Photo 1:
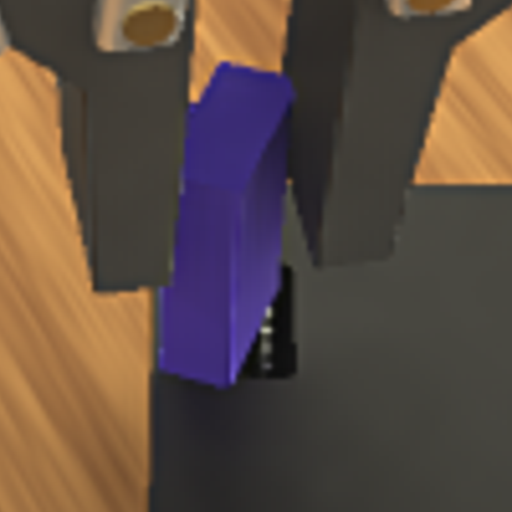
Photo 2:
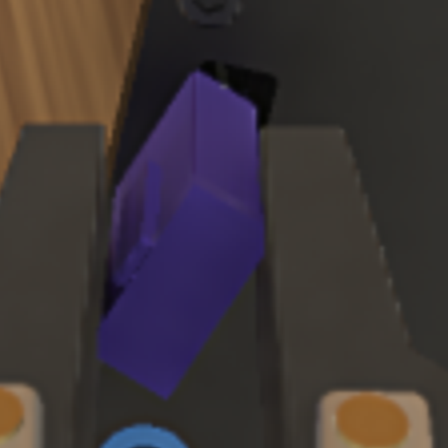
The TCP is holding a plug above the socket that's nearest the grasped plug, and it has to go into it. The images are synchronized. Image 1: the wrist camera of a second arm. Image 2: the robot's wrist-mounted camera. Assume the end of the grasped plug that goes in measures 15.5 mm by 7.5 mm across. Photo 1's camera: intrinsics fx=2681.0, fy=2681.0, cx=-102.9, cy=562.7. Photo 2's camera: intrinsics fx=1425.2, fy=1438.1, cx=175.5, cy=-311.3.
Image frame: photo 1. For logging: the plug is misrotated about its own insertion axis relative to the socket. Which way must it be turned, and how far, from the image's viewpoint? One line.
counterclockwise 19 degrees
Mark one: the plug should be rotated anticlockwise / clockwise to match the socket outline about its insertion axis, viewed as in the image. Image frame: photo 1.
anticlockwise
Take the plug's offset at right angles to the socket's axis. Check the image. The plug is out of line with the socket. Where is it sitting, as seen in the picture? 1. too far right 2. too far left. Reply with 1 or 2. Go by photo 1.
2
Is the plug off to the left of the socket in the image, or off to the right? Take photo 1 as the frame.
It's off to the left.
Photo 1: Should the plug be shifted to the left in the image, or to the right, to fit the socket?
It should be shifted to the right.
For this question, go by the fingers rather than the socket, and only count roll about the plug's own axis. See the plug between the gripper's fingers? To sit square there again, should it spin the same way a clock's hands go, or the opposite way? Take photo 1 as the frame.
It should spin the opposite way to a clock's hands, by 31°.
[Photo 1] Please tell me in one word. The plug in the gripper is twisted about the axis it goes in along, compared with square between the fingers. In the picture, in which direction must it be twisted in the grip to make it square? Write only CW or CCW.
CCW
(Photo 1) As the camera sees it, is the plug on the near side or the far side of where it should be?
the near side
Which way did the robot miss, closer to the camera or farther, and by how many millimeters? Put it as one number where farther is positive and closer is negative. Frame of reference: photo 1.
-2 mm
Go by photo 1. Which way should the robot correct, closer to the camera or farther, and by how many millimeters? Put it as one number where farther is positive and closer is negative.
+2 mm
